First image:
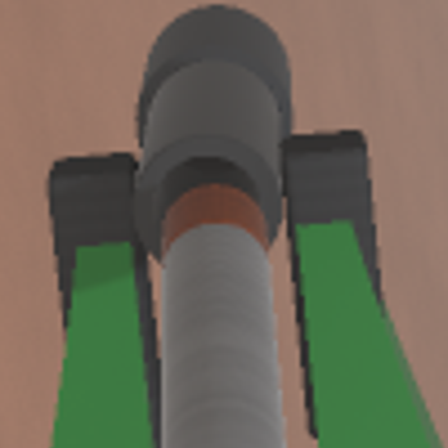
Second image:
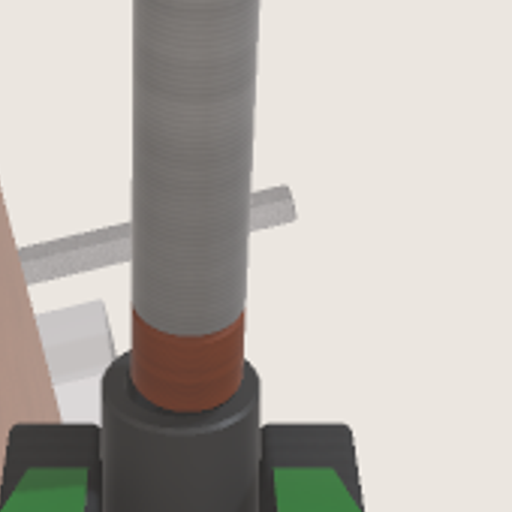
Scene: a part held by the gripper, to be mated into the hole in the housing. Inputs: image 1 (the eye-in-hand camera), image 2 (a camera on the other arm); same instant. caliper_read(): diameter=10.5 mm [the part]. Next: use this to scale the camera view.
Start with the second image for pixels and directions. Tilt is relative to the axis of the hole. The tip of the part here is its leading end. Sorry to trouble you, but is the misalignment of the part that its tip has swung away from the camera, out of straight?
Yes
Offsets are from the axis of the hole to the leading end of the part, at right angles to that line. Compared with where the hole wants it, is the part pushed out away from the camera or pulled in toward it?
Pulled in
